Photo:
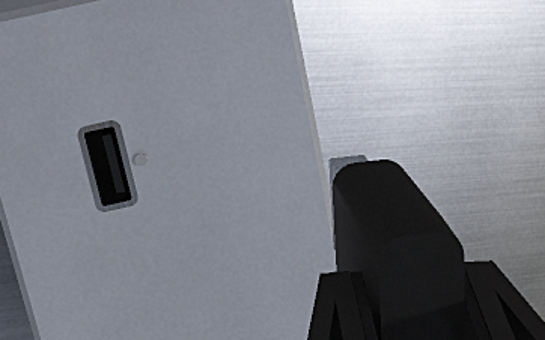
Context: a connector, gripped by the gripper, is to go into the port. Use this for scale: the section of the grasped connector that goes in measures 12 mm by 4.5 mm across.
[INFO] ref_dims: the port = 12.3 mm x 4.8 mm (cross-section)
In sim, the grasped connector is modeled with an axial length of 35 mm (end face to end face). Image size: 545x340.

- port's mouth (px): (108, 166)
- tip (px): (348, 202)
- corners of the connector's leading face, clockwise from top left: (328, 157), (364, 153), (368, 245), (333, 249)
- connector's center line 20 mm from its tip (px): (387, 264)
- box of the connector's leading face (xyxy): [328, 153, 368, 249]
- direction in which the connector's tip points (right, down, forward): [-0.14, -0.32, 0.94]
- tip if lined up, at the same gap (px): (107, 267)
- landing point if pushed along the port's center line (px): (296, 116)

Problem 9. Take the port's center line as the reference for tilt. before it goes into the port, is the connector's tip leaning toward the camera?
yes

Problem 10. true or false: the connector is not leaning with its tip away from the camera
true

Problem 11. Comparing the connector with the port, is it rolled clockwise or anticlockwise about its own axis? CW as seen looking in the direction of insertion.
clockwise

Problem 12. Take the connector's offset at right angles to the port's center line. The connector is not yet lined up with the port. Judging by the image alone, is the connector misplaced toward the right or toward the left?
Toward the right

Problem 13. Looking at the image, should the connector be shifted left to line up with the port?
Yes
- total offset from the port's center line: 30.5 mm
